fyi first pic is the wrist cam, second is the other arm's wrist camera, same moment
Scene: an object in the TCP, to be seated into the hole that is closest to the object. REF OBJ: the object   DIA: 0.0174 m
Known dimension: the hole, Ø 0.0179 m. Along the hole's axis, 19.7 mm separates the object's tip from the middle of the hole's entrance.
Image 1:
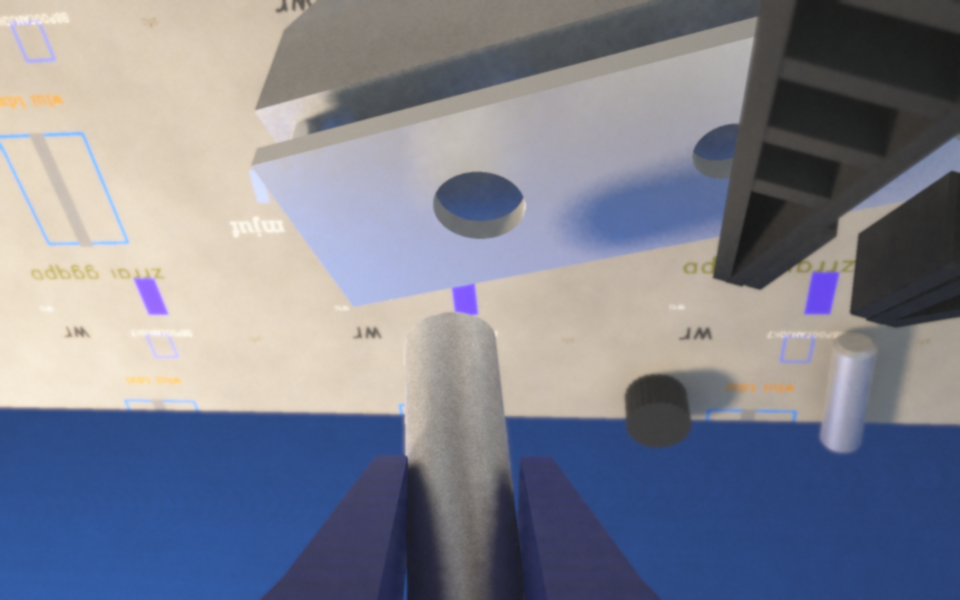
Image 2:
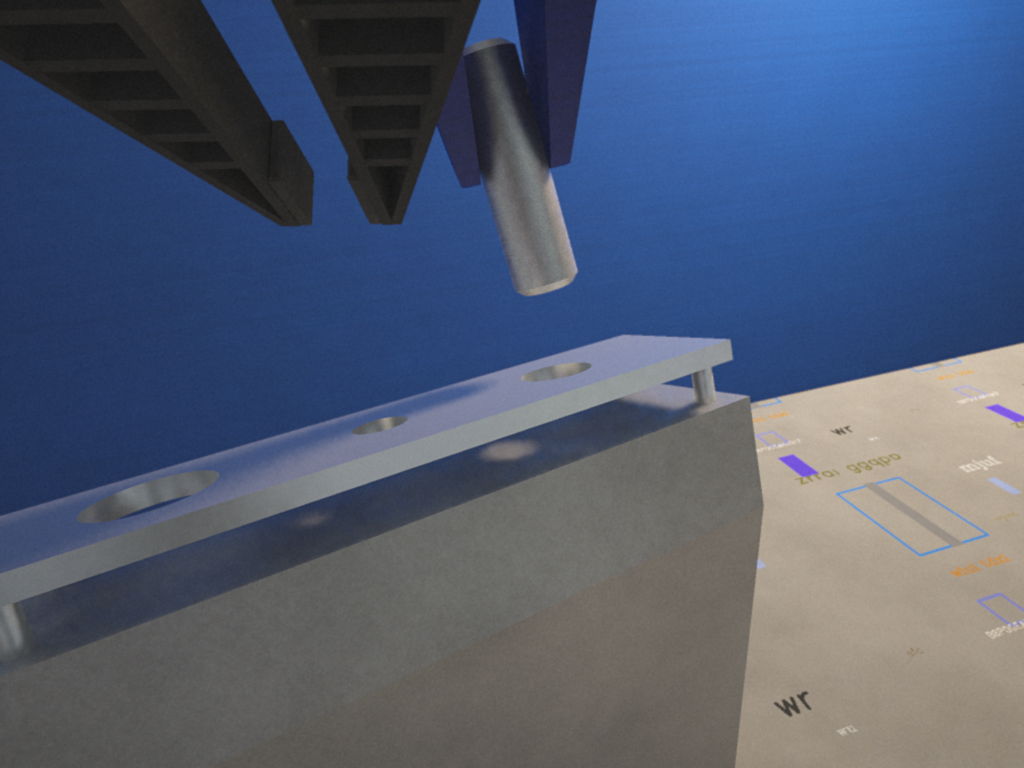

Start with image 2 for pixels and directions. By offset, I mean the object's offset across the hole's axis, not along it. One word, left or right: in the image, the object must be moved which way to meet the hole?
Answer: left

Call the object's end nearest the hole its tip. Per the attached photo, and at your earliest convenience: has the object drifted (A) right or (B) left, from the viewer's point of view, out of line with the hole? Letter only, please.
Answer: A

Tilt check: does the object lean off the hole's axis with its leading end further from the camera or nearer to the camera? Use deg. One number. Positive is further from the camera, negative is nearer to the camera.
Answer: 4

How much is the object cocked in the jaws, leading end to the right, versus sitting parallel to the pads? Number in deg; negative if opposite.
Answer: 4

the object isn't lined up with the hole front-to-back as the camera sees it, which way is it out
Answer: back, away from the camera

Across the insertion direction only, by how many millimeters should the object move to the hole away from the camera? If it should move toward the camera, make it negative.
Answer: -16 mm

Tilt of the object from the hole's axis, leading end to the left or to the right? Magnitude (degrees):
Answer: 5° right

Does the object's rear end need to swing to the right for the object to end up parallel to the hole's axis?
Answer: yes
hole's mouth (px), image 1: (479, 206)
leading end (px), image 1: (450, 334)
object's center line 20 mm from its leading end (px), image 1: (455, 423)
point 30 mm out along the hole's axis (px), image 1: (473, 331)
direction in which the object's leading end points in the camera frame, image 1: [-0.07, -0.73, 0.68]
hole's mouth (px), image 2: (556, 371)
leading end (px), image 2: (548, 287)
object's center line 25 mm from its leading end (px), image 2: (521, 194)
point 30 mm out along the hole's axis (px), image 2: (533, 251)
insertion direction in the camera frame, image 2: [0.19, 0.96, 0.20]
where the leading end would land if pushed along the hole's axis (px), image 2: (561, 359)
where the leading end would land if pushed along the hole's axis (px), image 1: (455, 258)

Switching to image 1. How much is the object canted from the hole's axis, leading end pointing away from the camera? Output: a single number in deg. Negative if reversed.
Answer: 3

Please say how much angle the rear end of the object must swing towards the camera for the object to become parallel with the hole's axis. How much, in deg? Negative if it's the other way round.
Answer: -3
